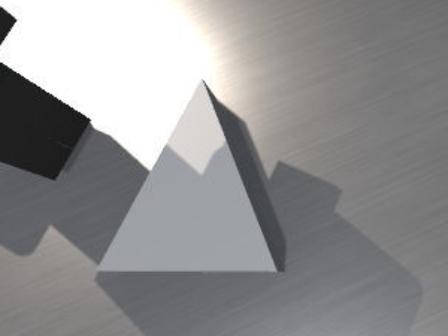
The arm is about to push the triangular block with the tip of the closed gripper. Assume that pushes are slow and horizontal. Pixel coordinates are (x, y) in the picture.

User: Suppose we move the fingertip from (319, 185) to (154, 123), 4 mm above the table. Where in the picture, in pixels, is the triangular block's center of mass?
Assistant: (201, 207)

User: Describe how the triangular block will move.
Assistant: It slides, and turns counterclockwise by about 40° (seen from above).
